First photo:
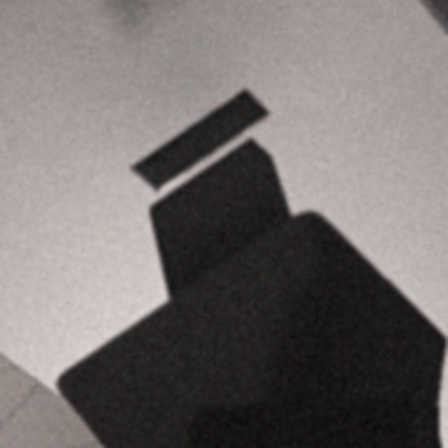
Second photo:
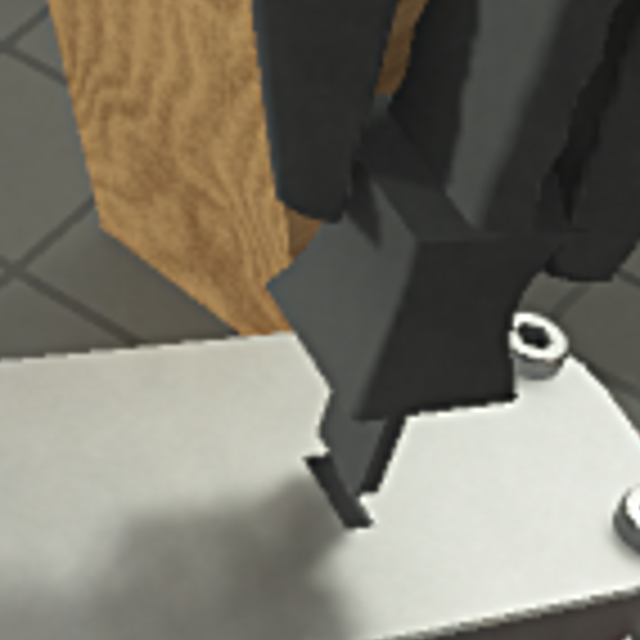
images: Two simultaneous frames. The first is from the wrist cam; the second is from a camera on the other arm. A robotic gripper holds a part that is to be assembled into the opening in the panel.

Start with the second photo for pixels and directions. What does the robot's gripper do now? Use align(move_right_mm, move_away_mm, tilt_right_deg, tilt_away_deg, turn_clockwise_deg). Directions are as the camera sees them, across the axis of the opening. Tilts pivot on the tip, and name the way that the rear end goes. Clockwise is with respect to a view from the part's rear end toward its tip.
align(0.3, -0.1, 0, 0, 0)

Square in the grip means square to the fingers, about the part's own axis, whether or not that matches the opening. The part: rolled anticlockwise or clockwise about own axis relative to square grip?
anticlockwise

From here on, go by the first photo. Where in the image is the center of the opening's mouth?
(201, 141)

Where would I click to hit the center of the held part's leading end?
(209, 179)

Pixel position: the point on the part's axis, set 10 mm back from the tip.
(252, 333)

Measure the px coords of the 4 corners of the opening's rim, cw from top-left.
(131, 167), (246, 89), (271, 115), (158, 191)

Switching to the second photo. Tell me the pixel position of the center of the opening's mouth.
(340, 490)

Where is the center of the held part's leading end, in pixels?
(346, 464)

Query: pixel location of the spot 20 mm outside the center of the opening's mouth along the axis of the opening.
(421, 275)

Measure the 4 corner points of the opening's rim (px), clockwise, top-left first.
(303, 457), (333, 453), (377, 524), (347, 529)

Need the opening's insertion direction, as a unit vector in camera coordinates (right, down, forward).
[-0.32, 0.60, 0.74]

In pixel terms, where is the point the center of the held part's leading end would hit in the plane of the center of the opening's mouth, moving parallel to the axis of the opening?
(337, 488)

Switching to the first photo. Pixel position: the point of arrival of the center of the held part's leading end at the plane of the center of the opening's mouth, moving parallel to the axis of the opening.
(199, 145)
